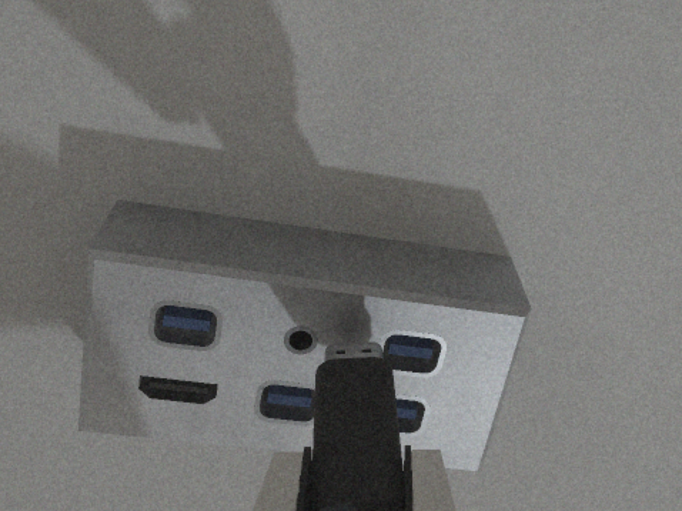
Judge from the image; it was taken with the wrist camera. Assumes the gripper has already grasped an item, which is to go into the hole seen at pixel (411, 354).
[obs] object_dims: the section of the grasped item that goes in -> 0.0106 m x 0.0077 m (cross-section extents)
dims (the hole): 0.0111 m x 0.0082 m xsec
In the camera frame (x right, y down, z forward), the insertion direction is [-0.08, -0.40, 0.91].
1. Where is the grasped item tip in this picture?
[353, 358]
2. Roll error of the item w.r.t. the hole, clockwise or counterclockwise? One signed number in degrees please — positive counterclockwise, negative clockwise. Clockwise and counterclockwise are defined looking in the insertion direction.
+12
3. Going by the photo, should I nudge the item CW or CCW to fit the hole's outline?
Nudge it 12° CW.
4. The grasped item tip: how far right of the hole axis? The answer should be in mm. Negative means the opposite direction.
-11
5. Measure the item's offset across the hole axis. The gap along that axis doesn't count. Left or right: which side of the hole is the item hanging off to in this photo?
left
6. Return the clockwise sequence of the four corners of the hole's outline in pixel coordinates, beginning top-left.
[387, 332], [443, 340], [434, 374], [378, 367]
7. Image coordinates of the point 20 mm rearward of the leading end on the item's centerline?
[356, 434]
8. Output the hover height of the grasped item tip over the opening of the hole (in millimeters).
5
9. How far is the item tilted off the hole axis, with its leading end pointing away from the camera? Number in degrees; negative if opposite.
0
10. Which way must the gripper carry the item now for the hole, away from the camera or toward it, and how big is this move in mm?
Away from the camera, 4 mm.
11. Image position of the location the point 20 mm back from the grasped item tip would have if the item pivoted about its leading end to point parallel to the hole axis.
[356, 434]
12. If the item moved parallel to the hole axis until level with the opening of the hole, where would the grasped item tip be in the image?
[353, 344]
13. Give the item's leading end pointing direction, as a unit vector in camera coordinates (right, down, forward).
[-0.08, -0.40, 0.91]
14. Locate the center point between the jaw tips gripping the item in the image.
[358, 473]
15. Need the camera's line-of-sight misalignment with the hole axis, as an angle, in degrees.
37
